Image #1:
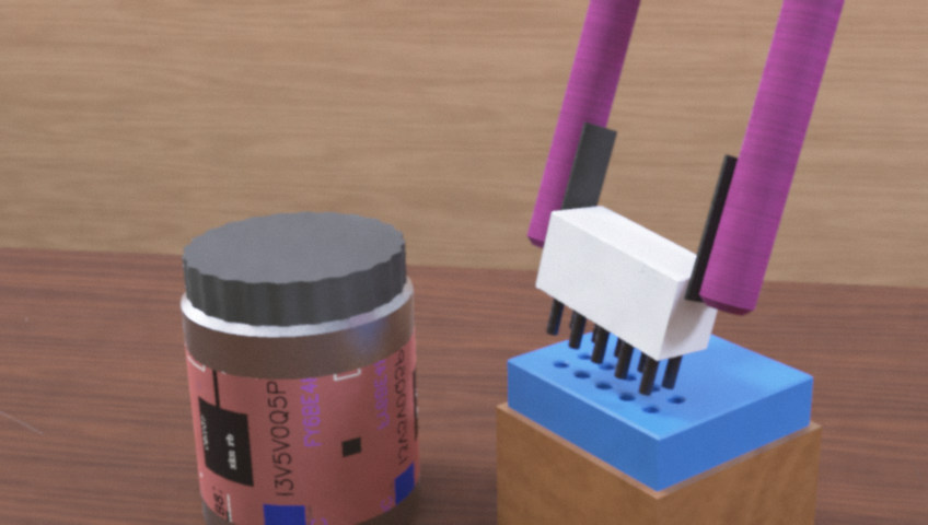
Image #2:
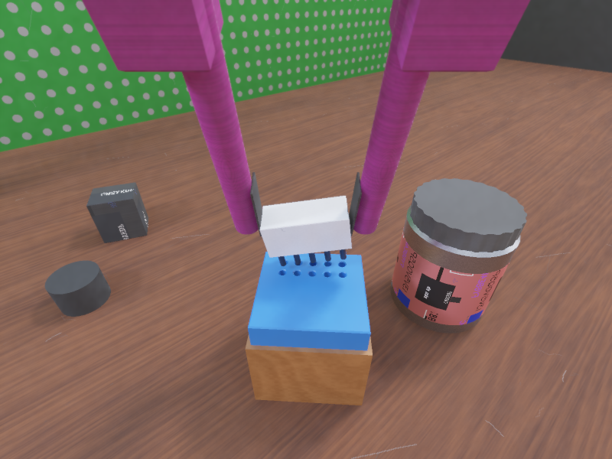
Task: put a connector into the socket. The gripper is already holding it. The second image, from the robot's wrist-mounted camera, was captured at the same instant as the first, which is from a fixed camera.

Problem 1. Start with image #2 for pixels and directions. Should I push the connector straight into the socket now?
Not yet. Tilt the connector's upper end 9 degrees right and 8 degrees farther from the camera, pivoting on its bottom. Roll it 3 degrees clockwise, as seen from its upper end. Move the connector 3 mm closer to the camera. Then push it straight in.
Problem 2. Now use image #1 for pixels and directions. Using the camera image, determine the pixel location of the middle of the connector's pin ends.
[608, 358]
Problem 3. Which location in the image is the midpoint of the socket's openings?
[616, 381]
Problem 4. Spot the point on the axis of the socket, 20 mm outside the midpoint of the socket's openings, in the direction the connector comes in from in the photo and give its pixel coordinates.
[618, 305]
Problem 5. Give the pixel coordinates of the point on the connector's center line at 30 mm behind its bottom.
[636, 244]
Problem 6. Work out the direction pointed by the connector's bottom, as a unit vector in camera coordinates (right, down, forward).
[-0.18, 0.91, 0.37]
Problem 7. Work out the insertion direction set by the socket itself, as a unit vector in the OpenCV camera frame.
[0.02, 0.94, 0.34]
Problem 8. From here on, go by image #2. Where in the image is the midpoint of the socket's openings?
[312, 268]
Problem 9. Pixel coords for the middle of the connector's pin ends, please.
[312, 255]
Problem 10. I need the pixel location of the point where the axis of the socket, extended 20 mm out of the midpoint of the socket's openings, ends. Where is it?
[312, 239]
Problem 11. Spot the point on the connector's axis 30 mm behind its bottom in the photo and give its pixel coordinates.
[304, 213]
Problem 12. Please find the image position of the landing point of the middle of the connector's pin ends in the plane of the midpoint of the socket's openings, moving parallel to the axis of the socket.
[312, 264]
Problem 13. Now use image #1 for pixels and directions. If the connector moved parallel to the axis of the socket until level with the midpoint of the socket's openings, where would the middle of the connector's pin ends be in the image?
[607, 384]
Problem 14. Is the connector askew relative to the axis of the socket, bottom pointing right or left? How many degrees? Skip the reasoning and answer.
Left, 11 degrees
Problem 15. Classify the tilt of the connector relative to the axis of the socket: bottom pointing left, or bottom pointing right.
Left
